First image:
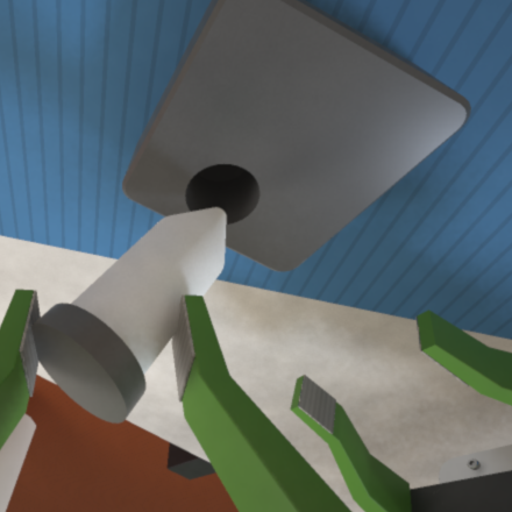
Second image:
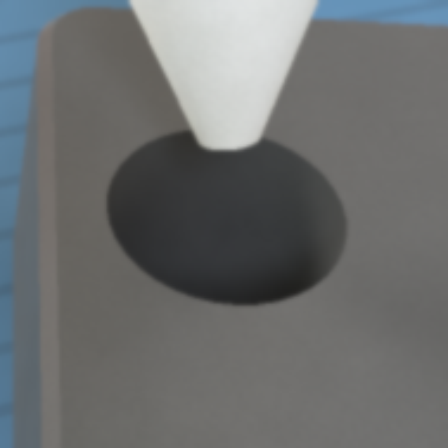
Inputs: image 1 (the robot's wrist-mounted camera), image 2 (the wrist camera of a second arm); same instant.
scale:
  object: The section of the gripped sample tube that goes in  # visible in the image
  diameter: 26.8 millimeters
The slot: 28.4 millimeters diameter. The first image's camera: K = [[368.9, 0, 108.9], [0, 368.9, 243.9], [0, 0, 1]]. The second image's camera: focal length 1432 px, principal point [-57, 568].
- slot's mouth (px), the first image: [221, 196]
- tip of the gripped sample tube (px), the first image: [217, 215]
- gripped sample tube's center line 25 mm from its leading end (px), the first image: [185, 250]
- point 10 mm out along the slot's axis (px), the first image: [221, 210]
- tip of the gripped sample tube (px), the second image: [229, 138]
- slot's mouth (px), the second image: [226, 213]
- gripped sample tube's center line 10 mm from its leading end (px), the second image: [227, 46]
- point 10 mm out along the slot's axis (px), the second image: [245, 148]
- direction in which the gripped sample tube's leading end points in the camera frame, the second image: [0.14, 0.80, 0.59]
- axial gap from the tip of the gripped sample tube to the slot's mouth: 11 mm
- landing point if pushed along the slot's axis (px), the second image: [209, 210]
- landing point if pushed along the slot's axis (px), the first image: [217, 199]

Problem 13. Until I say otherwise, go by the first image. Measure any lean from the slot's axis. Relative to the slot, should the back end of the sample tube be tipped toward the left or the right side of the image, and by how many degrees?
Toward the right side, 24.7 degrees

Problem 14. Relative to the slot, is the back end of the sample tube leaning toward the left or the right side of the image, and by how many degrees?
Toward the left side, 24.7 degrees

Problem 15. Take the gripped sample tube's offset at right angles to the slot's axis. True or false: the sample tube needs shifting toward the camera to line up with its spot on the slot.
True

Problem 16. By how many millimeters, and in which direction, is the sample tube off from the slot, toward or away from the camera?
1 mm away from the camera

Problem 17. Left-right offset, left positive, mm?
1 mm

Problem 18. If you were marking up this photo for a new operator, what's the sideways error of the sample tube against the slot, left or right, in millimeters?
Left, 1 mm
